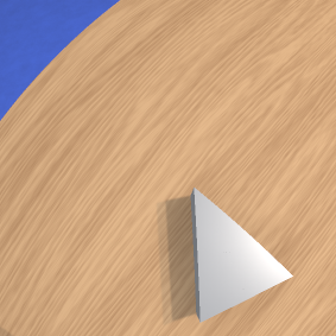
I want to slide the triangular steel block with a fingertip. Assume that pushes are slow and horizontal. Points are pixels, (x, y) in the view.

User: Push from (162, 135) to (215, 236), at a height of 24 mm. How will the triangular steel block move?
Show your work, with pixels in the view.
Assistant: In the view, it goes mostly down.
The center of mass is at (226, 261).
The push's line passes through the center of mass.
Pushing down, through the center of mass, slides it with almost no turn.
Answer: It slides along with almost no turn.
